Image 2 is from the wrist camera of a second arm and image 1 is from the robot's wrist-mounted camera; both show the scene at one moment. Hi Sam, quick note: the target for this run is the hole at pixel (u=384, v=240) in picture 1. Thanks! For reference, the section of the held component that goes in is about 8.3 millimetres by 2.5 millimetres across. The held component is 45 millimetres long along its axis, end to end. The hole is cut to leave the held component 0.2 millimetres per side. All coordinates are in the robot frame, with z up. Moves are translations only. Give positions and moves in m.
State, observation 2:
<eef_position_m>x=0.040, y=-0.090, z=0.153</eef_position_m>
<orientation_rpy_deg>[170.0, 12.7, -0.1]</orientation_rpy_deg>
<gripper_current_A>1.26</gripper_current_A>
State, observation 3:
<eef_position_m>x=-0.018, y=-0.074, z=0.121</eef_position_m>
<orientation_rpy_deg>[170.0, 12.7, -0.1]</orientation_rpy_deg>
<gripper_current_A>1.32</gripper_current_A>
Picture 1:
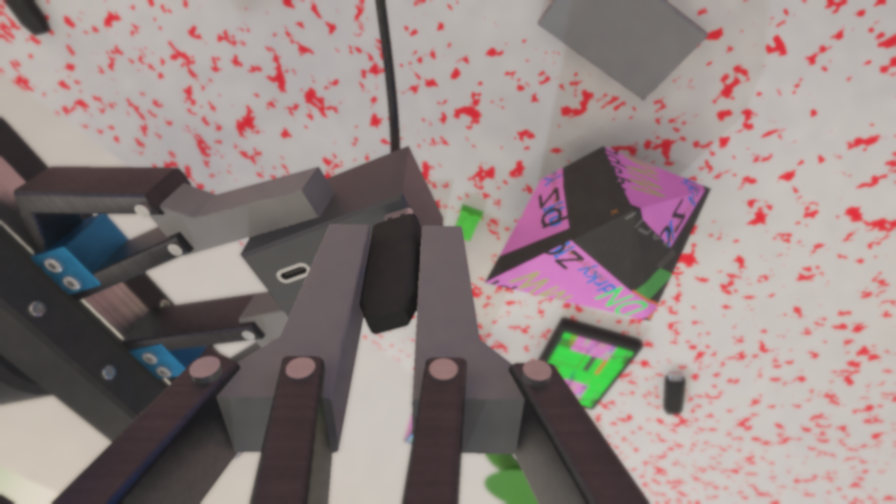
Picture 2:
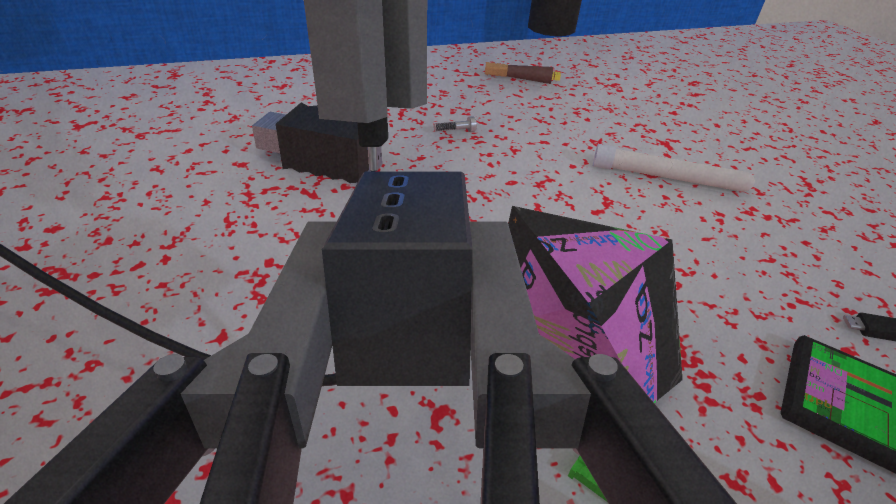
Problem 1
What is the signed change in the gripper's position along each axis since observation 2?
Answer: x=-0.058, y=0.016, z=-0.032
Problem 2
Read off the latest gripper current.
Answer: 1.32 A
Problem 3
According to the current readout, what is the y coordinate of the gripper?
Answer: -0.074 m
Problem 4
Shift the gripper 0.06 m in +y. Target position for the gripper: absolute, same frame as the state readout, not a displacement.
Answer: x=-0.018, y=-0.014, z=0.121
